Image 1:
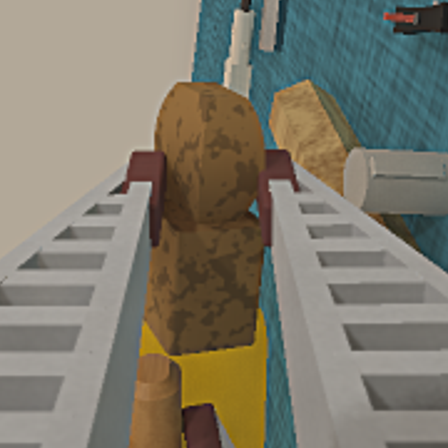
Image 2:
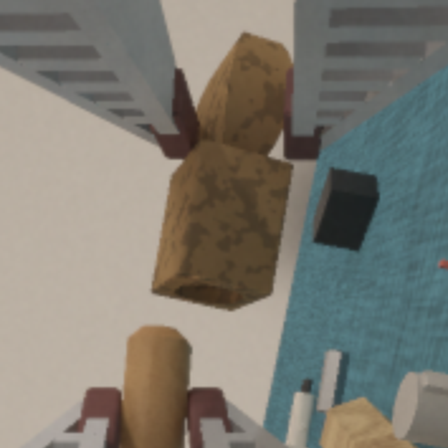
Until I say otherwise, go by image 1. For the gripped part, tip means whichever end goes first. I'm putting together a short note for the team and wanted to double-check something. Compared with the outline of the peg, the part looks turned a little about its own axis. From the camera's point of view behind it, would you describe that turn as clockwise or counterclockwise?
Counterclockwise
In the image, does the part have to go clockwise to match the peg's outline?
Yes.
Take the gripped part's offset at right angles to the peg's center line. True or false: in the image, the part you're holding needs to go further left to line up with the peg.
True
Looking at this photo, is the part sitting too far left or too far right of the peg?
It's sitting too far right.
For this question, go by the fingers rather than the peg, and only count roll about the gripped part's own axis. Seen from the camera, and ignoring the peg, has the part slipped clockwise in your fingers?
No
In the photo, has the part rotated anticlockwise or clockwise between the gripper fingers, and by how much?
It has rotated 23° anticlockwise between the fingers.
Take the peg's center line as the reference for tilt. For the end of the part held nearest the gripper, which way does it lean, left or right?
right
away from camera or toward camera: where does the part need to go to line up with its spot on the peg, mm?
toward camera, 2.2 mm
